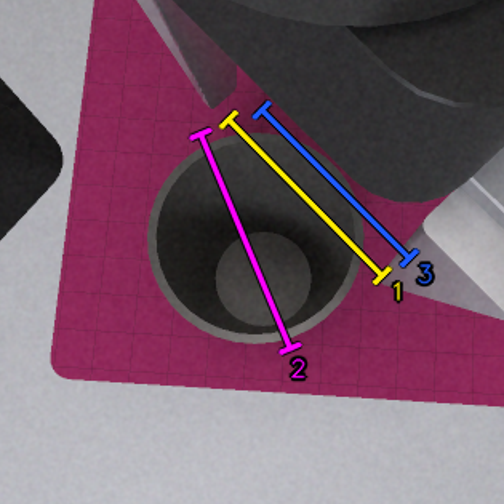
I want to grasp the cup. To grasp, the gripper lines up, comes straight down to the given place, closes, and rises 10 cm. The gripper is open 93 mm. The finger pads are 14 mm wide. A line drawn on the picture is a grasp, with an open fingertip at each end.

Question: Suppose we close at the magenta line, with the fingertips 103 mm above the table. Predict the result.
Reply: The fingers miss it, and close on air.
